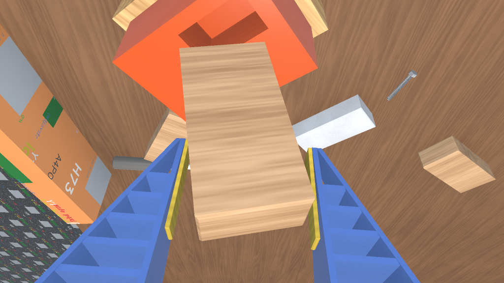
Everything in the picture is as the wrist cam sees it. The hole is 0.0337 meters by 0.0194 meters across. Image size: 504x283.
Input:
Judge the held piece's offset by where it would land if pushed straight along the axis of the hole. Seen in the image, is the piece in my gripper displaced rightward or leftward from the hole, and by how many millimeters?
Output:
Rightward, 1.5 mm

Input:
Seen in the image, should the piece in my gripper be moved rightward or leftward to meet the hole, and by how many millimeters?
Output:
Leftward, 1.5 mm

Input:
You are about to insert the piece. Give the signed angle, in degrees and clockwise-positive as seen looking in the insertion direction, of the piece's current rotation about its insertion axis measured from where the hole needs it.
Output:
+38°

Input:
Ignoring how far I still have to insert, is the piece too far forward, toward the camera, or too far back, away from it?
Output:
It's too far forward.

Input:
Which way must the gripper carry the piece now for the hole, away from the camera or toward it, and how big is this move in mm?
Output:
Away from the camera, 0.7 mm.

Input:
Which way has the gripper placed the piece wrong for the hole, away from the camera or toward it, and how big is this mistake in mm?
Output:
Toward the camera, 0.7 mm.

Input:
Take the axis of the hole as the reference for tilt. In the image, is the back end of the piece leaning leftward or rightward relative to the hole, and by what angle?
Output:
Rightward, 12°

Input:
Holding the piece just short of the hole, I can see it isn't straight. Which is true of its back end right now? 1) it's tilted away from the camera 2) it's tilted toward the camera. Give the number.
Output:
1

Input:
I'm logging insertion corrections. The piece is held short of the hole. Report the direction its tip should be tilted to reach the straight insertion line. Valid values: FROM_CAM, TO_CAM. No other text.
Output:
FROM_CAM

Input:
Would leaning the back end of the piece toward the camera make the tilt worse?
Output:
No
